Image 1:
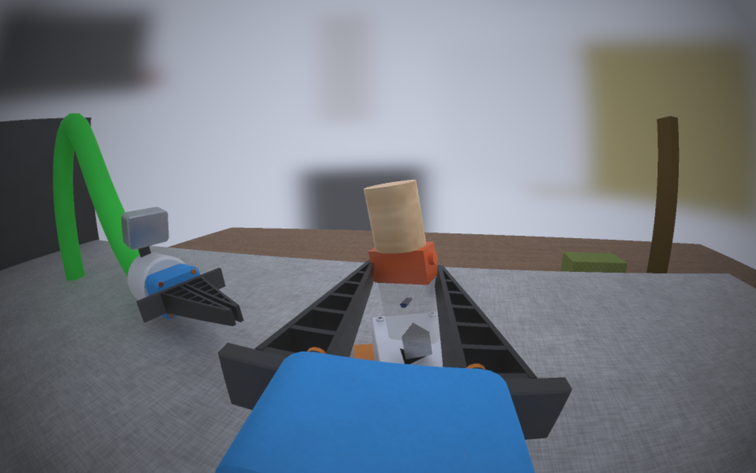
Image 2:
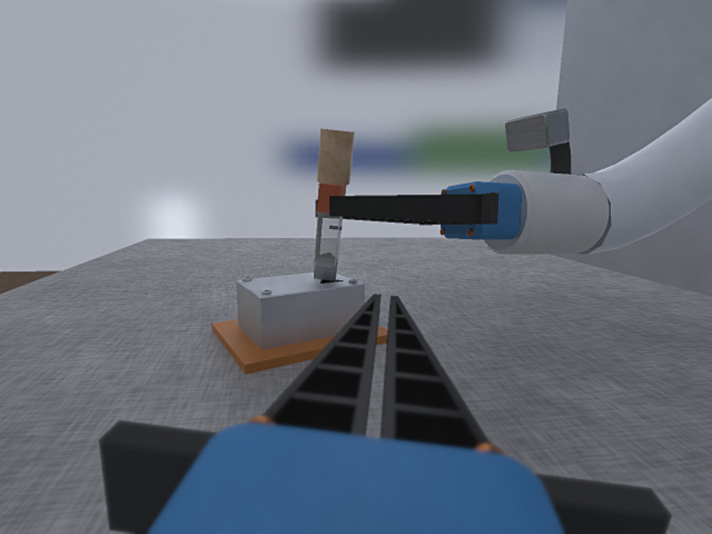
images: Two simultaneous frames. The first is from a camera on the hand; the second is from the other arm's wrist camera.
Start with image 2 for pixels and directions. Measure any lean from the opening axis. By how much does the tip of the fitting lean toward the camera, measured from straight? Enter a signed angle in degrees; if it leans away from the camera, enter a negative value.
-7.7°
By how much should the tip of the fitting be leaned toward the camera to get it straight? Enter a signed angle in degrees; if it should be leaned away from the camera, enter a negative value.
7.7°
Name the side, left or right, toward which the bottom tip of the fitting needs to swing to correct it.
right
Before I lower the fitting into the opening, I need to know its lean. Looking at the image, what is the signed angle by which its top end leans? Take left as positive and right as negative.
-4.5°
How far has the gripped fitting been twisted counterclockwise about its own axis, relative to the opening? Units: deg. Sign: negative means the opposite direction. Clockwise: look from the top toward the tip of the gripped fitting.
-35.9
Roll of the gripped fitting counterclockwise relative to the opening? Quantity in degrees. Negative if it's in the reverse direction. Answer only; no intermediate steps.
-35.9
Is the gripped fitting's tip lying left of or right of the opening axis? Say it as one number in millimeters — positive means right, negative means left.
-2.2
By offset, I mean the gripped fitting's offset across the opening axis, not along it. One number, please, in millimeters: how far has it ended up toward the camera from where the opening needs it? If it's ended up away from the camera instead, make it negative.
-3.0 mm
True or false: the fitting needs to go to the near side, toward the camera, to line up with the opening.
True
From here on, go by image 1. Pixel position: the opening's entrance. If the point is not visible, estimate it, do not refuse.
[411, 356]
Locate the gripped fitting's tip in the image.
[418, 352]
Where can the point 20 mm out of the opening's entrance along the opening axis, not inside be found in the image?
[412, 324]
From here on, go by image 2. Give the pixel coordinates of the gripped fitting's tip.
[325, 277]
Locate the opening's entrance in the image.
[329, 280]
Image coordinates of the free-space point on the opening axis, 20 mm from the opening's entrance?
[329, 250]
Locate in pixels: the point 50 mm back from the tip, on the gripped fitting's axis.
[332, 201]
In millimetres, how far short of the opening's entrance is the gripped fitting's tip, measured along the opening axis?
1.2 mm
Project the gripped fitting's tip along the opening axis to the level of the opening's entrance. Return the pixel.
[325, 279]
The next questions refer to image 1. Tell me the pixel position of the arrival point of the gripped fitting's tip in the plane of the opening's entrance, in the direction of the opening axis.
[418, 354]
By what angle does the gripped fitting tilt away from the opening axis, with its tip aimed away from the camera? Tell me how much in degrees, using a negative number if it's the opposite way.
2.3
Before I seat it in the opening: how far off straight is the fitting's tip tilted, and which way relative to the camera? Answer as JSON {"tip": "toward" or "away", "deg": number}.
{"tip": "away", "deg": 2.3}
